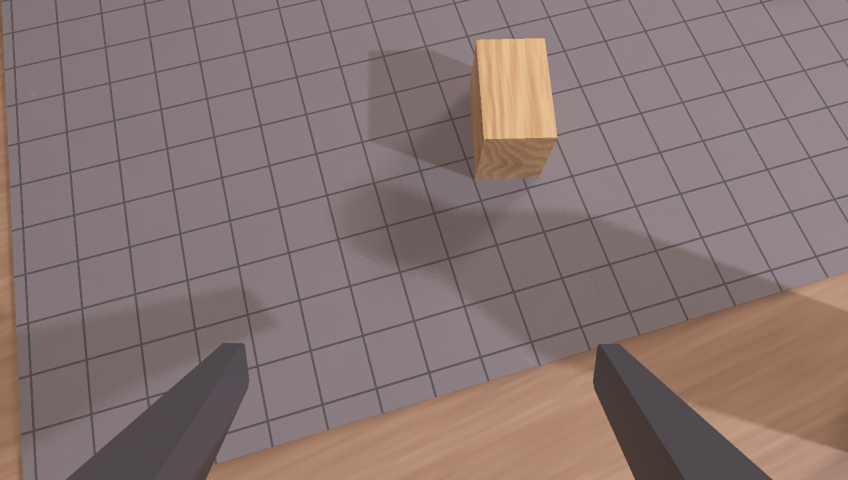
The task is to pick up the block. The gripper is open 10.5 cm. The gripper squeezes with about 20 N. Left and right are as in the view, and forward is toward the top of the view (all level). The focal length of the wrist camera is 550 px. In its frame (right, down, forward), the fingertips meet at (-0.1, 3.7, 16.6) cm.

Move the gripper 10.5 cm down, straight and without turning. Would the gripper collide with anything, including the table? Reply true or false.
true

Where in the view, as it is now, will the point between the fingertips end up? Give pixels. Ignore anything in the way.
(421, 390)

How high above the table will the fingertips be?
-1.2 cm

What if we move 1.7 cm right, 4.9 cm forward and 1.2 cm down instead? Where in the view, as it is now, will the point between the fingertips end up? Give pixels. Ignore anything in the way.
(471, 224)

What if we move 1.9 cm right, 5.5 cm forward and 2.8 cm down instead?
(471, 227)

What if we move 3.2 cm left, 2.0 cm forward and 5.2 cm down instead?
(342, 329)

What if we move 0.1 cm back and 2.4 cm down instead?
(421, 374)

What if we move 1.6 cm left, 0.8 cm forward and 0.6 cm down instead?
(369, 341)

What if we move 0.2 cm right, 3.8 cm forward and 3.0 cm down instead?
(427, 270)

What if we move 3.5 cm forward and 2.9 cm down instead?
(421, 277)

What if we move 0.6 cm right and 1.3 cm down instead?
(439, 368)
